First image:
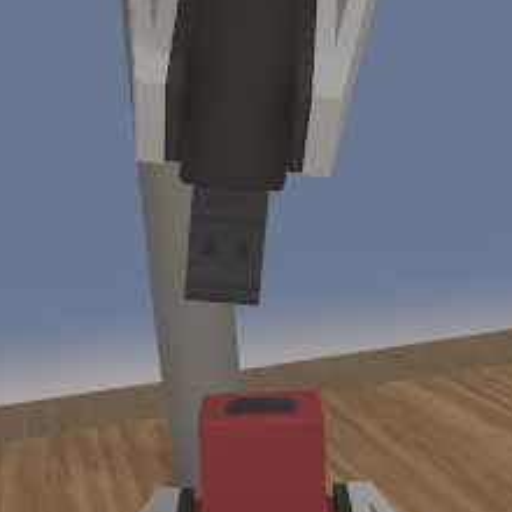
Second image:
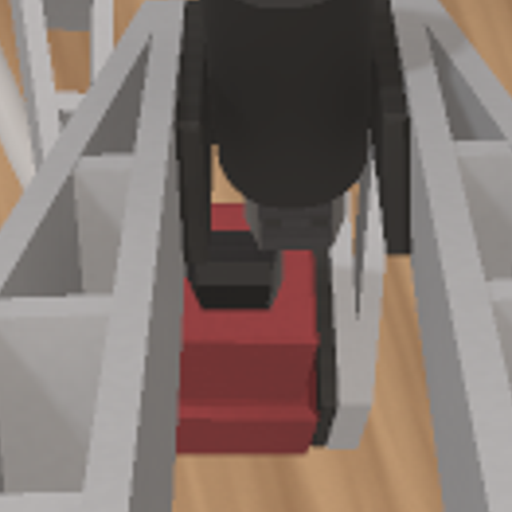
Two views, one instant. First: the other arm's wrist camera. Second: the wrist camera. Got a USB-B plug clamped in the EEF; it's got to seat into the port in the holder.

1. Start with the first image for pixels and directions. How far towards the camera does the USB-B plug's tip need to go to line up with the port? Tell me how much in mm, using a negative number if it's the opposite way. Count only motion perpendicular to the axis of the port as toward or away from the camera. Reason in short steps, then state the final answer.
The first image: tip at x=222, y=299, port at x=260, y=405
The second image: tip at x=295, y=208, port at x=234, y=270
Let g be the gap along the axis, d the offset away from the first image's camera, and s the offset to the right in the first image
s ≈ -3.8 mm
In the first image it looks 11.8 mm out along the axis: 0.97 g + 0.25 d = 11.8
In the second image it looks 5.7 mm out along the axis: 0.43 g - 0.88 d - 0.19 s = 5.7
Solving: g = 12.1 mm, d = 0.3 mm
Final answer: 0.3
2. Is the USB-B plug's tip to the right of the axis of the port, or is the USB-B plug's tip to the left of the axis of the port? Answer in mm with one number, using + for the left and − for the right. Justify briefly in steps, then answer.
Tip at x=222, y=299, port at x=260, y=405
Gap along the axis ≈ 12.1 mm
Pushed straight in, it lands at x=226, y=406
Its miss has a component of 34.0 px to the left
Scale that way ≈ 8.91 px/mm
Offset = 34.0 / 8.91 = 3.8 mm
Final answer: 3.8
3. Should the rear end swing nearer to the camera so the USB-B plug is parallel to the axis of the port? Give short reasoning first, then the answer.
If it were straight, the USB-B plug would be seen about 80° from end-on
It's seen about 83° from end-on
Its rear end leans 83 - 80 = 3° further from the camera, so its tip points nearer to the camera
Final answer: Yes
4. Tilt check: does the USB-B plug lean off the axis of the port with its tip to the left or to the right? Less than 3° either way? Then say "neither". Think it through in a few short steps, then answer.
Tip at x=222, y=299
20 mm back along its center line: x=238, y=108
If it were straight, that would be at x=214, y=108
The difference has a component of 24.0 px to the right
At about 9.55 px/mm, that's 24.0 / 9.55 = 2.5 mm
Its rear end leans asin(2.5 / 20) = 7° that way, so its tip points to the left
Final answer: Left
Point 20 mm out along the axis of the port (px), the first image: x=254, y=224
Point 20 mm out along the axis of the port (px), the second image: x=256, y=158
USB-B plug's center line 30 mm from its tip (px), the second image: x=288, y=26
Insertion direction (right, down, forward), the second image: [-0.08, 0.51, 0.86]
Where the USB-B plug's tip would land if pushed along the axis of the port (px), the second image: x=279, y=273
